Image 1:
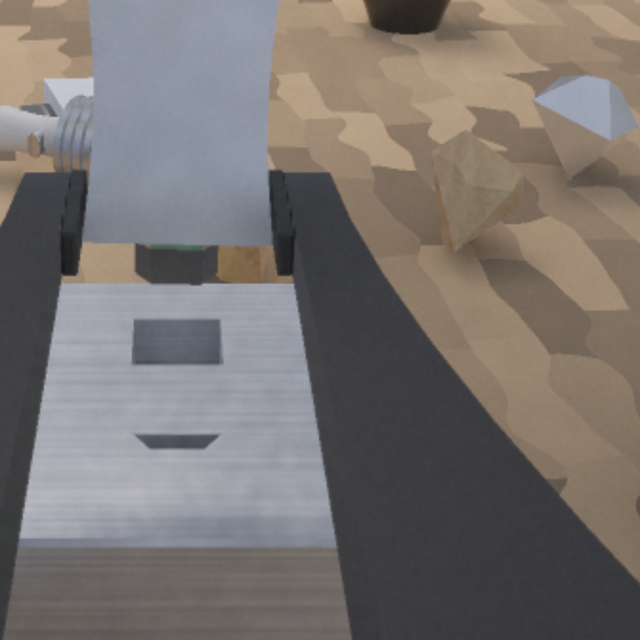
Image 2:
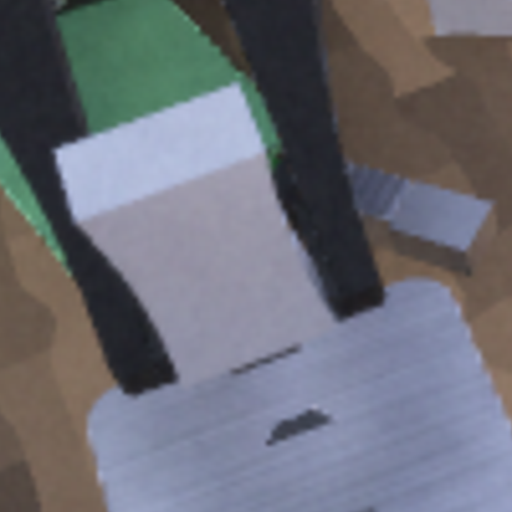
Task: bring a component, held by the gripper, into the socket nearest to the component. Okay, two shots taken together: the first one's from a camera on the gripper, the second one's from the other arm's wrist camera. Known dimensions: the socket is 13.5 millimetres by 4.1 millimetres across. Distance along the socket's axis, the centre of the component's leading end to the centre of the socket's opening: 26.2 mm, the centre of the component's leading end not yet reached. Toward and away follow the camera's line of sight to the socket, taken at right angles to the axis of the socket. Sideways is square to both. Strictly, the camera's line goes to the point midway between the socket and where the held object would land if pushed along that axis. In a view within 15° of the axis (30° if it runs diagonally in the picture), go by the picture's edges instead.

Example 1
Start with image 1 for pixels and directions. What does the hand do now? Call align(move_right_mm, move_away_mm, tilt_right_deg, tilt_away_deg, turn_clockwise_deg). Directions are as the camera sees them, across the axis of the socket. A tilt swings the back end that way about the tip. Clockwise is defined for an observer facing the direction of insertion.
align(0.2, -2.9, -1, -2, 0)
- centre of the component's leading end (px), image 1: (175, 279)
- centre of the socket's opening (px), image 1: (177, 441)
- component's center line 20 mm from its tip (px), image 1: (179, 152)
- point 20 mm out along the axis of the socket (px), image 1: (177, 326)
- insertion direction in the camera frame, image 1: [0.00, 0.92, 0.39]
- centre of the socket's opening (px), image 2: (297, 424)
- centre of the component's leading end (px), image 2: (265, 355)
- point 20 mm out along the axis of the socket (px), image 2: (269, 363)
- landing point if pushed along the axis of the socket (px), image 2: (303, 436)
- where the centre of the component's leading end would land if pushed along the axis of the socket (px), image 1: (176, 430)
